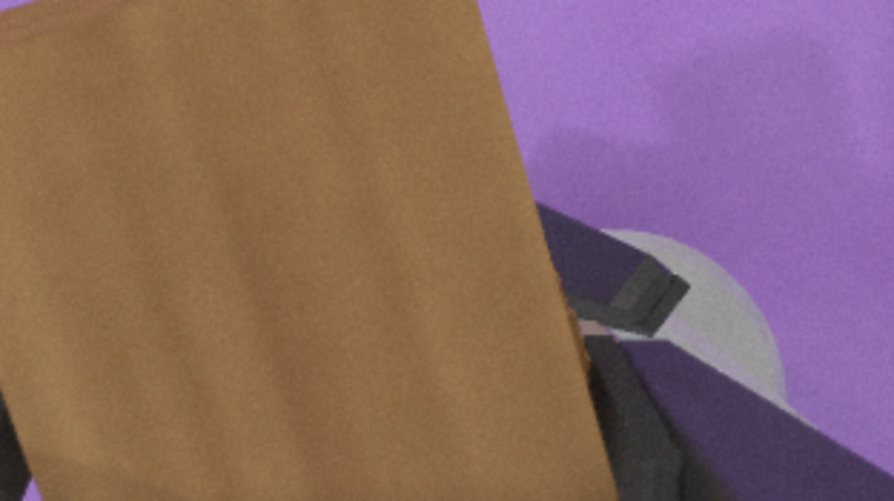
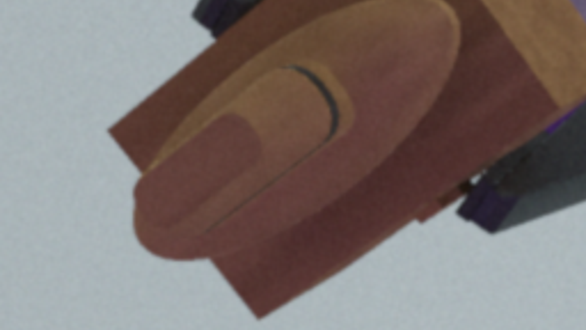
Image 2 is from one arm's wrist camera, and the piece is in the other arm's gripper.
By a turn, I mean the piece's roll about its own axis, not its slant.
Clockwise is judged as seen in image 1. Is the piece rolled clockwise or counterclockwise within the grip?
counterclockwise
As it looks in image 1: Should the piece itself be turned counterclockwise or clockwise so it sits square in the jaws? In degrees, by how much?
clockwise, 17°
